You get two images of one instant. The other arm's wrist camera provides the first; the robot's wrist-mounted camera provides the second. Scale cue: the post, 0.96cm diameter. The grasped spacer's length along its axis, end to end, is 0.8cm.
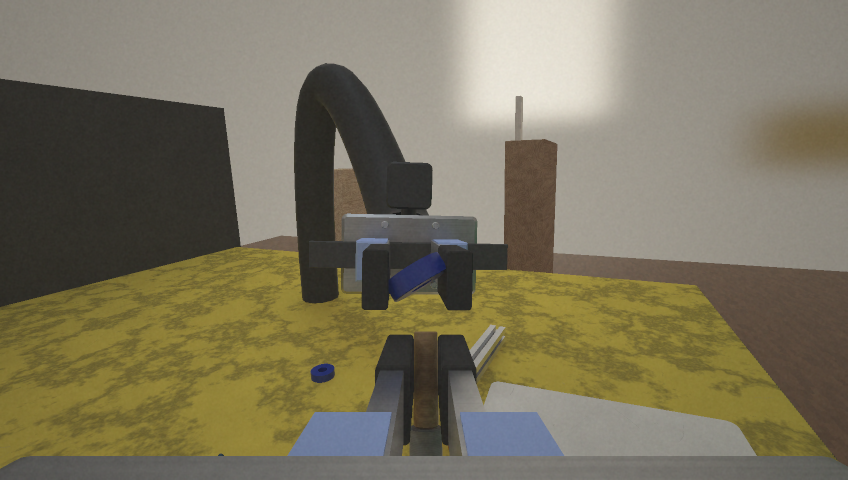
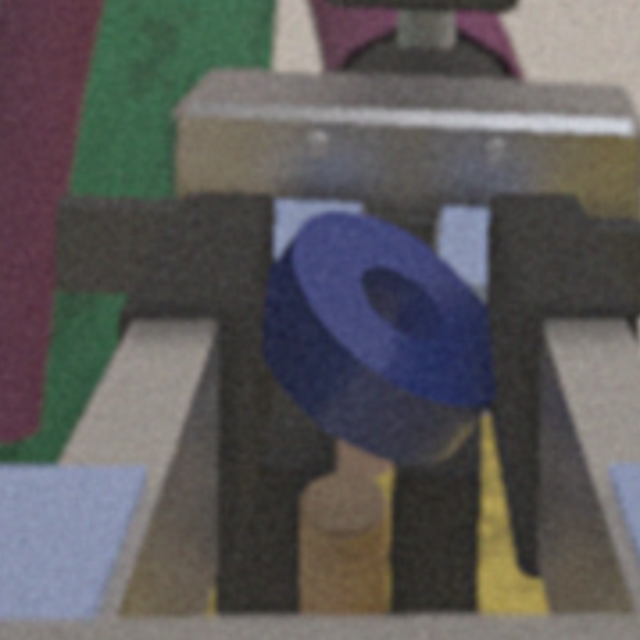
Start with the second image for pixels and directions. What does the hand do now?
Tilt the grasped spacer's rear end 32 degrees to the left, pivoting on its leading end. Shift the grasped spacer 0.16 cm to the left and 0.06 cm further from the camera. Then guide it straight on.
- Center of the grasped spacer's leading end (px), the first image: [421, 285]
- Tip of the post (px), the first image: [425, 331]
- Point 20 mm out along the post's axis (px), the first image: [425, 282]
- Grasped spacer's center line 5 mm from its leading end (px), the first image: [415, 275]
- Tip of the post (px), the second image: [343, 501]
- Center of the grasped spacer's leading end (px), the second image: [359, 361]
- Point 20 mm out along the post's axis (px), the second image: [343, 345]
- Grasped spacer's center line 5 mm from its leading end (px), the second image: [384, 326]
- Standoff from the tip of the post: 1.84 cm
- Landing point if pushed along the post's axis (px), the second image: [358, 504]
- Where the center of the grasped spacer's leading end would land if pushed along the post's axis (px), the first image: [421, 331]

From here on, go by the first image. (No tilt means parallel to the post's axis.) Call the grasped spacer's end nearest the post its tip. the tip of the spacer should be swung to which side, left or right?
left

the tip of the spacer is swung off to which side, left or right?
right
